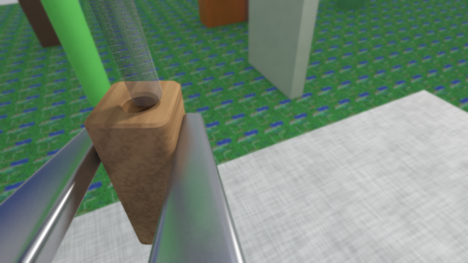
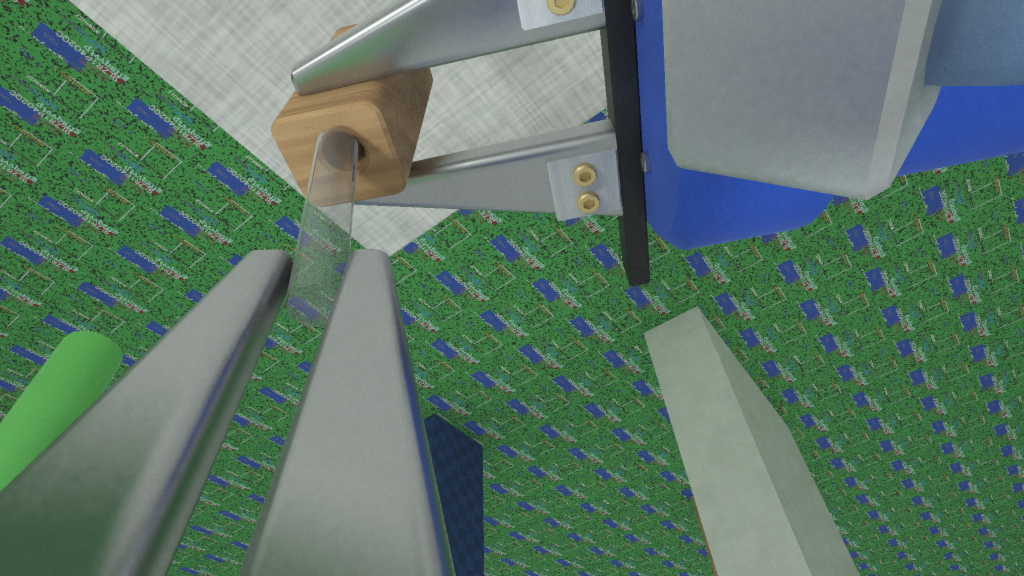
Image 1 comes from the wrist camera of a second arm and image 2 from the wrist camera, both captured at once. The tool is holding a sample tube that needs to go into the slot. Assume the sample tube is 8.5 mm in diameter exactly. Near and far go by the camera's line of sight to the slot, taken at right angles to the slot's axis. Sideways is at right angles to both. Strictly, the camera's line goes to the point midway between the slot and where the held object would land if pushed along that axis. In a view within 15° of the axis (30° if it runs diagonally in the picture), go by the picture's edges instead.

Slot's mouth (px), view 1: [138, 101]
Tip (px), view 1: [148, 97]
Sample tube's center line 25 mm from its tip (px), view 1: [113, 6]
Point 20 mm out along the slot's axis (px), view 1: [117, 31]
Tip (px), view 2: [337, 144]
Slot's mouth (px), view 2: [343, 155]
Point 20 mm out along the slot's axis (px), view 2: [320, 206]
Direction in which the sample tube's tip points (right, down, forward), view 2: [-0.16, -0.65, 0.74]
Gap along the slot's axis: 0.0019 m
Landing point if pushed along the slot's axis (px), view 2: [339, 140]
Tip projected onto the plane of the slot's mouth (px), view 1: [149, 102]

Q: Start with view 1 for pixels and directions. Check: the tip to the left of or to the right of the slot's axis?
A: Right

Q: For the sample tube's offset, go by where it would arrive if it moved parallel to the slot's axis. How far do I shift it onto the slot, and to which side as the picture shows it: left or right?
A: 2.9 mm to the left

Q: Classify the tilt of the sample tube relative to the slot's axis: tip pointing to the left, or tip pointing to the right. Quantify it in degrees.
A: Right, 5 deg

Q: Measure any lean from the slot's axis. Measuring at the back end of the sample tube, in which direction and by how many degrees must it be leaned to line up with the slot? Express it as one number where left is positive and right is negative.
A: -5°

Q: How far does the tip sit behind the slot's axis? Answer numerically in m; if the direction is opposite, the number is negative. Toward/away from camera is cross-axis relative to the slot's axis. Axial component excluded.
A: -0.0020

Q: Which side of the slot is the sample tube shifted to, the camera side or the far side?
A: The camera side, 2.0 mm.

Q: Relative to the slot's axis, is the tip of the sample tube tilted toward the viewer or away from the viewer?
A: Away

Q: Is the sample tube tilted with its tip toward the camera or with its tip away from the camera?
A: It's tilted 8° with its tip away from the camera.

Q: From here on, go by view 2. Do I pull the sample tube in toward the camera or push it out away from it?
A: Push it out away from the camera, 3.0 mm.

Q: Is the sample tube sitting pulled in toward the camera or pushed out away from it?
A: Pulled in toward the camera, 3.0 mm.
